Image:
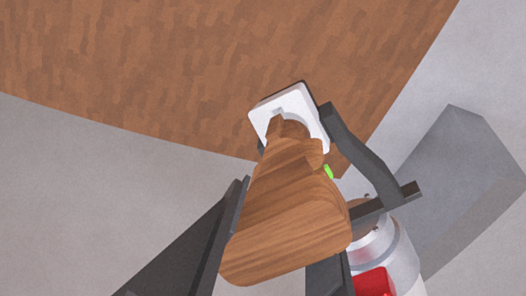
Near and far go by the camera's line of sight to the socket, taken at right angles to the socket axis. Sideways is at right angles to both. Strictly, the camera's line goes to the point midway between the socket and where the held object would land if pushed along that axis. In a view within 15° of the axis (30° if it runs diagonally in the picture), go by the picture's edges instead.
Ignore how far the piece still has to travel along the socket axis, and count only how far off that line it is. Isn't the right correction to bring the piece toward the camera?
No
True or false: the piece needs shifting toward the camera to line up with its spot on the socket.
False
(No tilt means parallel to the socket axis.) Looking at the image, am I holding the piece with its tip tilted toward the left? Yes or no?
Yes
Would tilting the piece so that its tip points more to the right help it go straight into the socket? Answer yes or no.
yes
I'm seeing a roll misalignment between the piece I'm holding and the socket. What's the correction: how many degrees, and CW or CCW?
2° CW
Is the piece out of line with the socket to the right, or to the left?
right
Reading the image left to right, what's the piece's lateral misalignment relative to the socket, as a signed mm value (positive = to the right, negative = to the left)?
+2 mm
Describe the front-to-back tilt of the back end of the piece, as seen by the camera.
Leaning away from the camera
